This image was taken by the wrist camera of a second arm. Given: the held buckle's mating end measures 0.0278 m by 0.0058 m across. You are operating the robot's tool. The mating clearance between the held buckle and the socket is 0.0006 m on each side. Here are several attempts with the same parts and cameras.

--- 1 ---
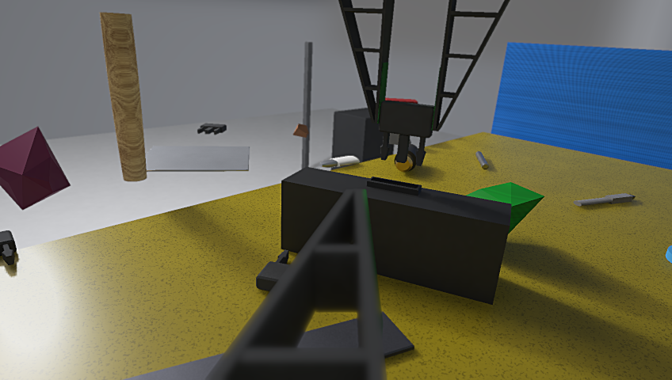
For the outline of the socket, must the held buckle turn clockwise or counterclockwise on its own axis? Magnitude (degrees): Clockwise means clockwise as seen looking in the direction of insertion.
clockwise, 2°
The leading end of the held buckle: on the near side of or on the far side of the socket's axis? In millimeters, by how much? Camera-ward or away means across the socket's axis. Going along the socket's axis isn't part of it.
far side, 9 mm
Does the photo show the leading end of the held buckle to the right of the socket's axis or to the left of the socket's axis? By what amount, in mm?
right, 3 mm
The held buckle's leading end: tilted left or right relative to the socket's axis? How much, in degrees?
left, 1°
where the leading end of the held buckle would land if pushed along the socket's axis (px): [399, 178]

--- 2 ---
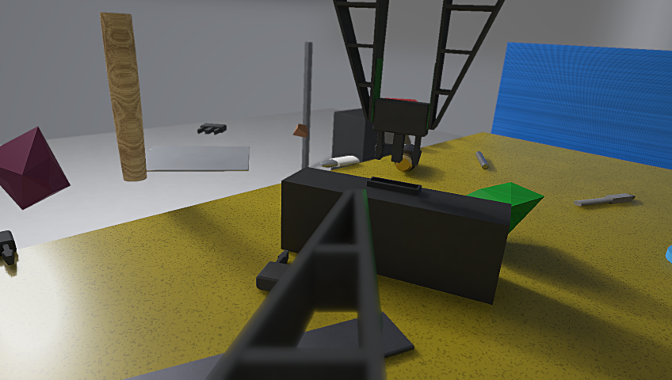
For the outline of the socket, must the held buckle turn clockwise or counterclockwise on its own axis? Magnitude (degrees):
0°
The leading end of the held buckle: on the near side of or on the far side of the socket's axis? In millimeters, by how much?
0 mm
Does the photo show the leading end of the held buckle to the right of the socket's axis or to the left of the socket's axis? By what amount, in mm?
0 mm
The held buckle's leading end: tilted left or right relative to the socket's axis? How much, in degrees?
0°
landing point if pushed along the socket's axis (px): [394, 182]
